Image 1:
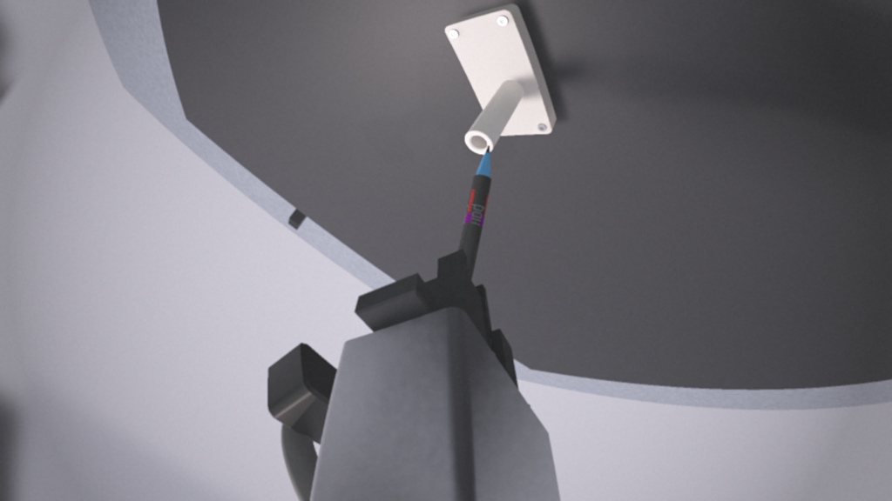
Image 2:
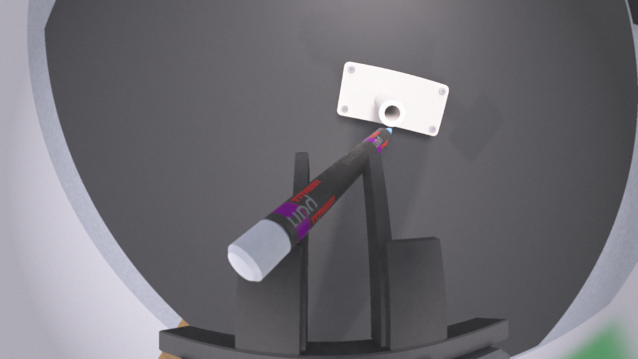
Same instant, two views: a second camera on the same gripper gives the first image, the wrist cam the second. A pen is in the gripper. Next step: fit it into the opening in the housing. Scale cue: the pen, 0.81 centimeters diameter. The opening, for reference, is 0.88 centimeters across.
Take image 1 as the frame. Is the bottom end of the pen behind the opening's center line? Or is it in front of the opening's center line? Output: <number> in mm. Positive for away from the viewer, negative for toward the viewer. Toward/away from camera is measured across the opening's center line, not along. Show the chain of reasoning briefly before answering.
Image 1: leading end at [489, 145], opening at [478, 143]
Image 2: leading end at [391, 128], opening at [392, 113]
Let g be the gap along the axis, d the offset away from image 1's camera, and s the offset to the right in image 1
s ≈ 4.8 mm
In image 1 it looks -1.6 mm out along the axis: 0.72 g + 0.69 d - 0.01 s = -1.6
In image 2 it looks 5.9 mm out along the axis: 0.21 g - 0.97 d - 0.09 s = 5.9
Solving: g = 3.4 mm, d = -5.8 mm
=> -5.8
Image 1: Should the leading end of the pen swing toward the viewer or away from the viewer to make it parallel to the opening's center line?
away
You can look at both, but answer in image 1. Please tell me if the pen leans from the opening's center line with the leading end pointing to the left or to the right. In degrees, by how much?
left, 17 deg
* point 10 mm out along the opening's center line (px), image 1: [470, 156]
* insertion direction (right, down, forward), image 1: [0.44, -0.80, 0.41]
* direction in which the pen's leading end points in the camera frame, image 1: [0.21, -0.96, 0.19]
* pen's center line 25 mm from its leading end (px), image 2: [378, 140]
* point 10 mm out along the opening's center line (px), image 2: [395, 117]
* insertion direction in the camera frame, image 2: [0.17, -0.44, 0.88]
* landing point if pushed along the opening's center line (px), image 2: [390, 127]
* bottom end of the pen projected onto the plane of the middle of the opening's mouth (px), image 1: [491, 141]
